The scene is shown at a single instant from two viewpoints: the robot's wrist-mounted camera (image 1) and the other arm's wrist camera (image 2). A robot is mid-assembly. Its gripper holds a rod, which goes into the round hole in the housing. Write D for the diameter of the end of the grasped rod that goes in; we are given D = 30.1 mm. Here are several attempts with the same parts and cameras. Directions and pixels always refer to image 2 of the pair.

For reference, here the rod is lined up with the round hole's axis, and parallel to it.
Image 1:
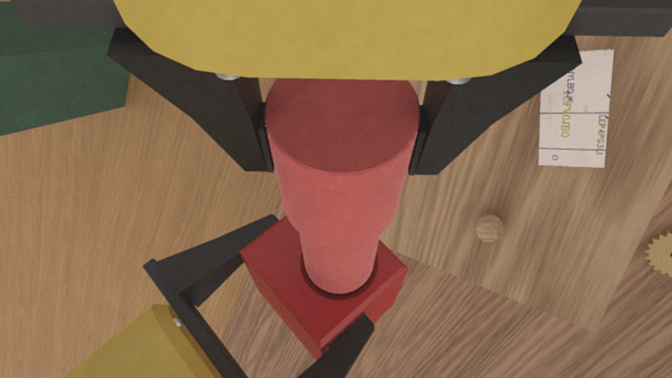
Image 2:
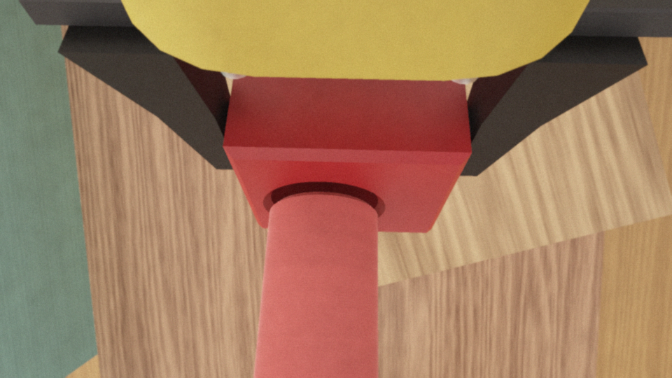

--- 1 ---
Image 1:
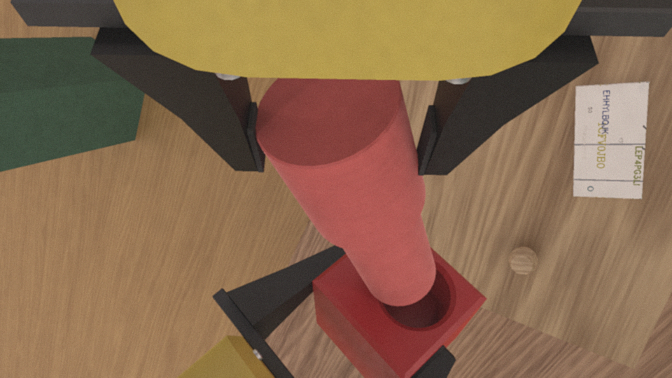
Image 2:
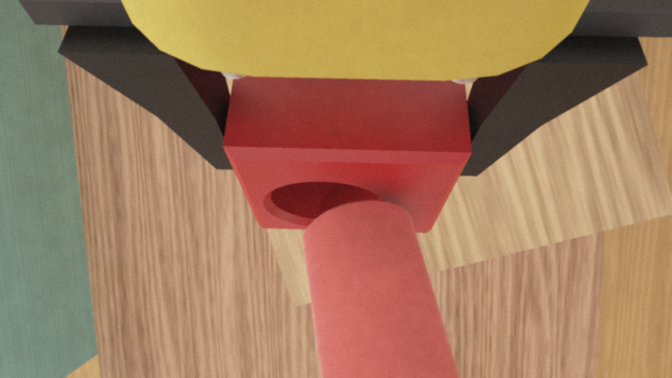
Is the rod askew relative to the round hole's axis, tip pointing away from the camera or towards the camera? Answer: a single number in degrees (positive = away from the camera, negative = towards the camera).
12

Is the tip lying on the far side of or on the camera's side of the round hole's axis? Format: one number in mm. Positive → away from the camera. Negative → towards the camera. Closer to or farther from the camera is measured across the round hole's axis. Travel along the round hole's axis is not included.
-1.7

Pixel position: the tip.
(356, 229)

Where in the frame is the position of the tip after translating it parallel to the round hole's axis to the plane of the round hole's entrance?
(357, 206)

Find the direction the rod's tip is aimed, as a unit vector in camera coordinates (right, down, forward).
[-0.16, -0.80, 0.58]

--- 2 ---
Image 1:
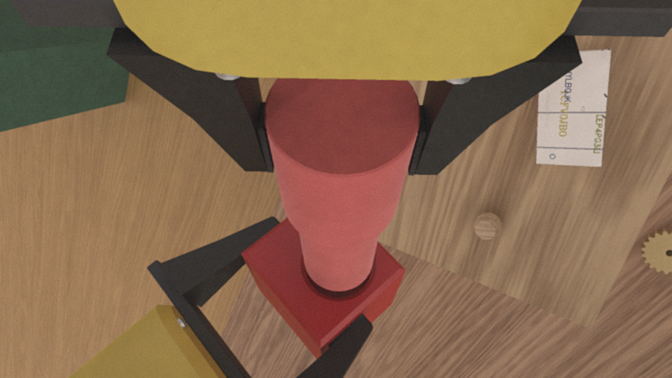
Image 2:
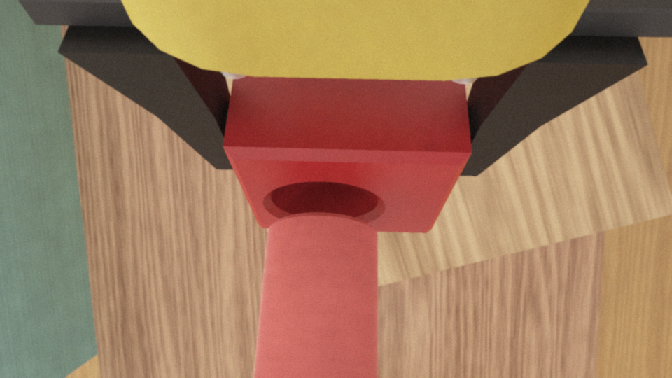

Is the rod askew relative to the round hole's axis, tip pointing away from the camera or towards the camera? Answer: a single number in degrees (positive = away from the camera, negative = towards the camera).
0

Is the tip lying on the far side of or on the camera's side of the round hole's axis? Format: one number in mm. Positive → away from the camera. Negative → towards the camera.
0.0

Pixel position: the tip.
(323, 230)

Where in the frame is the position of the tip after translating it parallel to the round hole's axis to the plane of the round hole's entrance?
(324, 207)

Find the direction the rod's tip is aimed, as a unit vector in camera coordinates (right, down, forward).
[0.03, -0.91, 0.41]
